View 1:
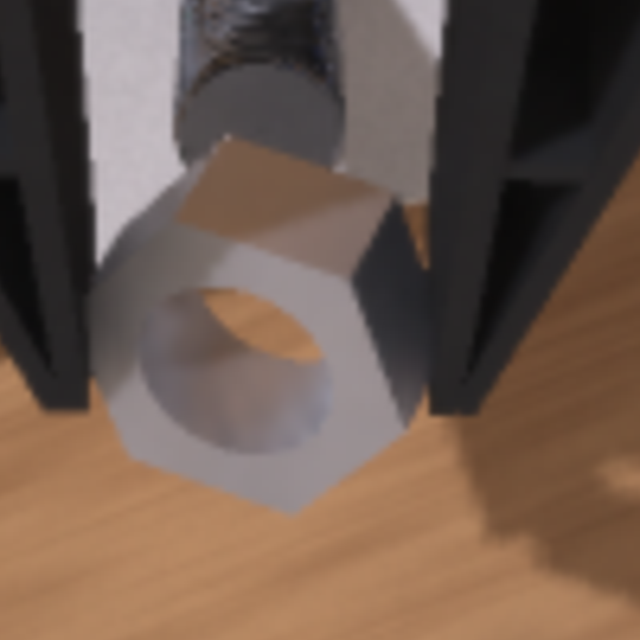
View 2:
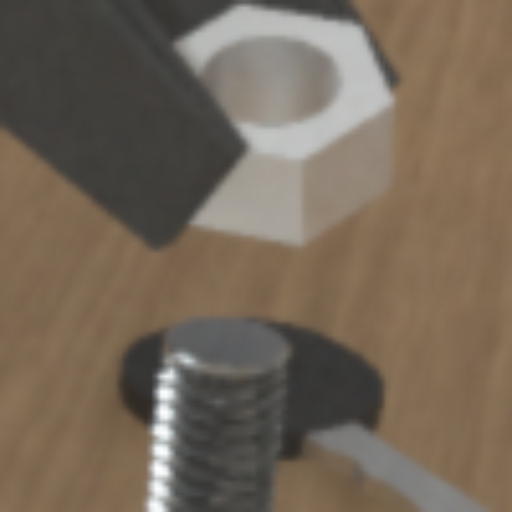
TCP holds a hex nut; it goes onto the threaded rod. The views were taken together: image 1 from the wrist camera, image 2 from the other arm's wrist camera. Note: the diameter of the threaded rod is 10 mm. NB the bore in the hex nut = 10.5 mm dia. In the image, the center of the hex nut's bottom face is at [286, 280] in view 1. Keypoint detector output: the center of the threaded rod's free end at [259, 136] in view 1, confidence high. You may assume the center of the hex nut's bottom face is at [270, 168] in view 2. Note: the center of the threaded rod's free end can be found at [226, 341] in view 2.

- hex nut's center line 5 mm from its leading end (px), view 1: [256, 333]
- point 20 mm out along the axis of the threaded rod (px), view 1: [257, 308]
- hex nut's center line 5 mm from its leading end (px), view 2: [270, 116]
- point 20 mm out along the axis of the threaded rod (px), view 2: [249, 96]
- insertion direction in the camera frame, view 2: [-0.08, 0.94, 0.34]
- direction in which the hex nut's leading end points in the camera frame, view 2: [0.02, 0.78, 0.63]
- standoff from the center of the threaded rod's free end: 14.3 mm
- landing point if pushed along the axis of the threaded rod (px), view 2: [254, 341]
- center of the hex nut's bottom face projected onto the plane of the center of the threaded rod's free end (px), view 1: [285, 159]
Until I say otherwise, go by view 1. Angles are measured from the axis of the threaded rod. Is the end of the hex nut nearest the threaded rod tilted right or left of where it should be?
right
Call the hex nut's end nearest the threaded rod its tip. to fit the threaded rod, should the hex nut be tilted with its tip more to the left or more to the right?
left
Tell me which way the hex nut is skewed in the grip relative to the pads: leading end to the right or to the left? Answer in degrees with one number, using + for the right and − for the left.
18
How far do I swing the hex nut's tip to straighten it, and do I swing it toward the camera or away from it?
7°, away from the camera
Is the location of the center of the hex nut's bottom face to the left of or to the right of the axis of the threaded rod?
right
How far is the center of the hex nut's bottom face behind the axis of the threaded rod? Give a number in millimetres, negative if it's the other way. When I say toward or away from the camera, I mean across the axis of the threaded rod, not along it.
1.5
